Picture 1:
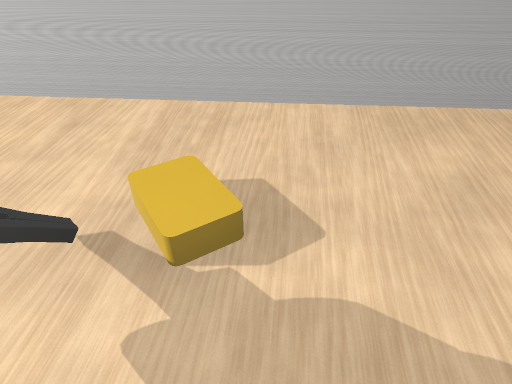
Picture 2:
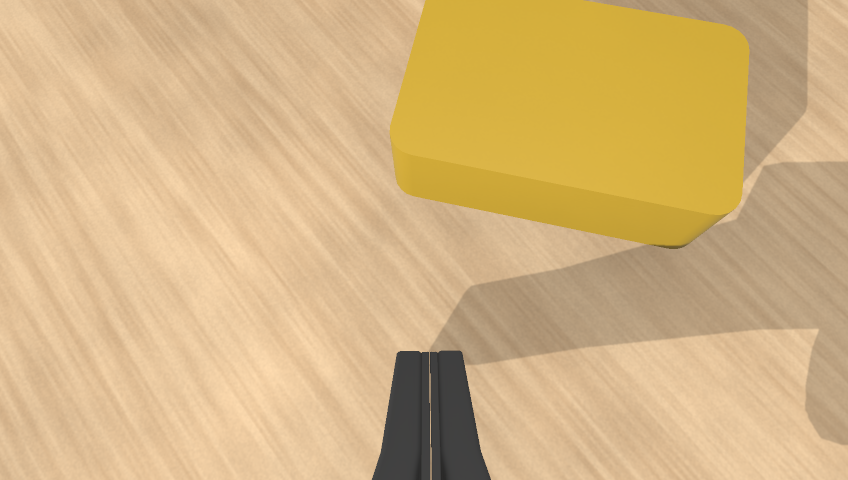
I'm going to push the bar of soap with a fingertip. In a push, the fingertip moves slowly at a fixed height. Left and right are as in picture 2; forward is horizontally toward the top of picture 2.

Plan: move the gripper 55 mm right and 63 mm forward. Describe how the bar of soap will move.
It slides, and turns counterclockwise by about 35° (seen from above).
